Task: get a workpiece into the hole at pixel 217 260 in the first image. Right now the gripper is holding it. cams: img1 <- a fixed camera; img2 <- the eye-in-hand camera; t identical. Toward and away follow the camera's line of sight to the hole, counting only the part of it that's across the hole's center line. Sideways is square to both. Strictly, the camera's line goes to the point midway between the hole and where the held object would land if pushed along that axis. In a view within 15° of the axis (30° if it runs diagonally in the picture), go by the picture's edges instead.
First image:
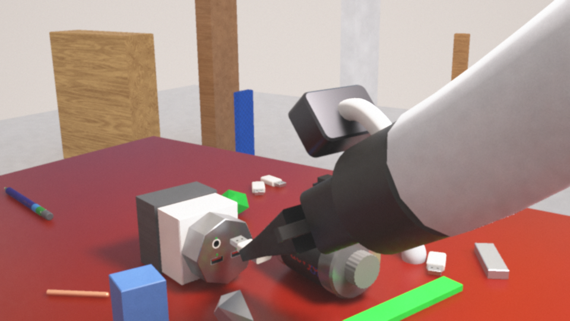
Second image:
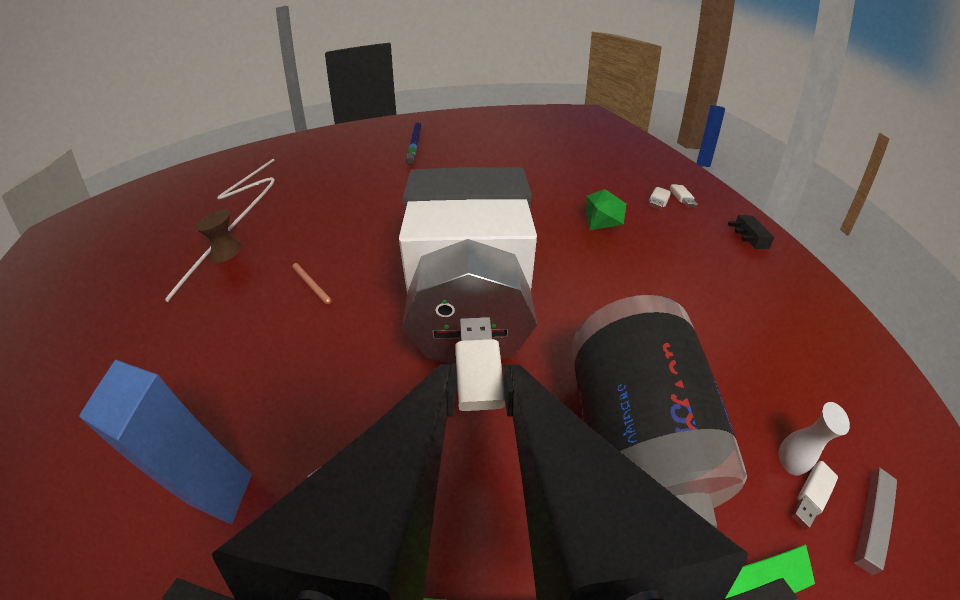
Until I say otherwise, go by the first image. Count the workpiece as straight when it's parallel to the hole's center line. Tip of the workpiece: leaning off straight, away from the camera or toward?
Toward

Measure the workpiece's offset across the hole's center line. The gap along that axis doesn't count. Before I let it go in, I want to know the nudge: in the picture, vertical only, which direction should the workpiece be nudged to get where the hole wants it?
Down

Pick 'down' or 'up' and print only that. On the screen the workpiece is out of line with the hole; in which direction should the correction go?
down

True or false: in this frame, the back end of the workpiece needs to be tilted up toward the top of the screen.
True

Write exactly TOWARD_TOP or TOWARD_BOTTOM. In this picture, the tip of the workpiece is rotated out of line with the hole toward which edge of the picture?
TOWARD_TOP
